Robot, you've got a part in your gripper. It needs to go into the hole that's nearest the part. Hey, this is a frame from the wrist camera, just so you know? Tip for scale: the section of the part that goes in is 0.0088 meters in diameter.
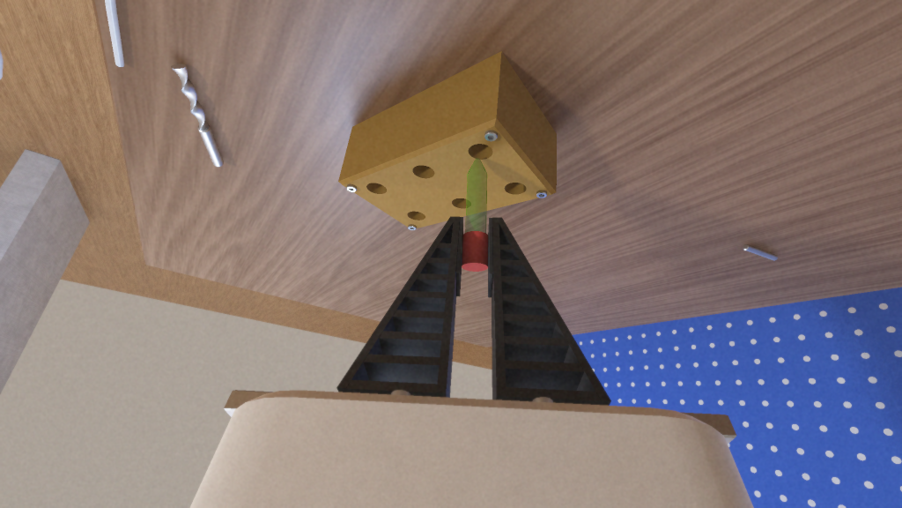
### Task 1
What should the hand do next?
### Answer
Swing the part's rear end 3.3° left and 2.2° closer to the camera, pivoting on its leading end. Move the part 1 mm right and 3 mm closer to the camera. Then guide it straight in.
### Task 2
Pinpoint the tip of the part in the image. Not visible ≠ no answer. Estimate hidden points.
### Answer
(477, 159)
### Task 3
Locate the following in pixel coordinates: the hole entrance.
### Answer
(480, 151)
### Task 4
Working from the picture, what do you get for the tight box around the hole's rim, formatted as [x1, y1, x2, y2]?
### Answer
[468, 143, 492, 159]
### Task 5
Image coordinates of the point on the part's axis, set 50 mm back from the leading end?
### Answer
(474, 265)
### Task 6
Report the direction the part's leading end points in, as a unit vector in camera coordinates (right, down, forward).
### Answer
[0.05, -0.93, 0.36]
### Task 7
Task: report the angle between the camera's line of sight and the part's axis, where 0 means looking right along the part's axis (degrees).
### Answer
55.5°
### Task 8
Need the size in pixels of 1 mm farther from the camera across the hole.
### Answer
1.4
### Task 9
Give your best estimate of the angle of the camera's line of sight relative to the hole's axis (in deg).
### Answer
52.3°
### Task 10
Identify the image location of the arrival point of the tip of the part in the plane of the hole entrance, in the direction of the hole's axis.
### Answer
(478, 155)
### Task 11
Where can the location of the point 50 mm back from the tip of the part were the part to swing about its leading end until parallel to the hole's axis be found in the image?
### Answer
(467, 262)
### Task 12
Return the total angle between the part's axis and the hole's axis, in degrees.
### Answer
4.0°
